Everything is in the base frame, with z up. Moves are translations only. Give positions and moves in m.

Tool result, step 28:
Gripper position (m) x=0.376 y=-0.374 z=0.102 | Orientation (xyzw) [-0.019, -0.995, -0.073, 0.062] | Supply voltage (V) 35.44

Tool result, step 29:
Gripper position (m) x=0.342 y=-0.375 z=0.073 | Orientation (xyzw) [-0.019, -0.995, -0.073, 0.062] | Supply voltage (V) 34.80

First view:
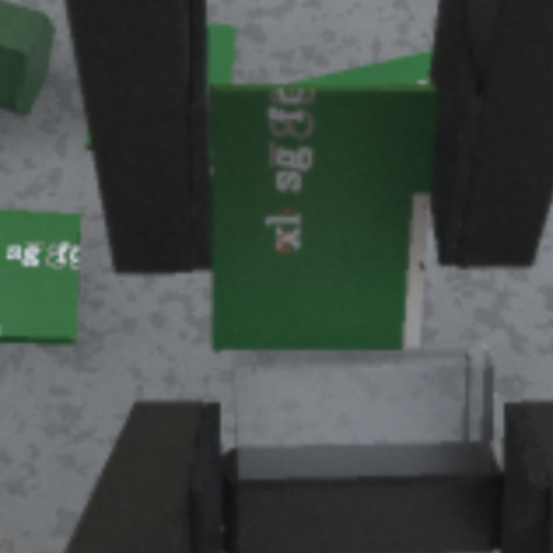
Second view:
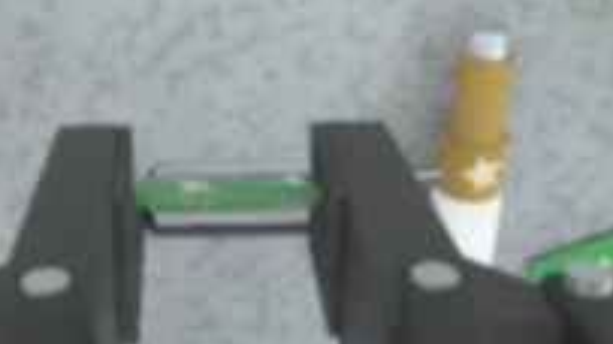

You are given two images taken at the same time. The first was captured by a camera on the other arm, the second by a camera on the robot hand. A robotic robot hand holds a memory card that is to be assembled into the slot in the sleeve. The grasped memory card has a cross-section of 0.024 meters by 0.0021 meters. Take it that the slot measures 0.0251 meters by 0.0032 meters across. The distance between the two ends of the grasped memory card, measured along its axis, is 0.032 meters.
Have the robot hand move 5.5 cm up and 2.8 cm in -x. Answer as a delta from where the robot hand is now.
x=-0.028 y=0.000 z=0.055
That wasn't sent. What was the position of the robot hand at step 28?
x=0.376 y=-0.374 z=0.102
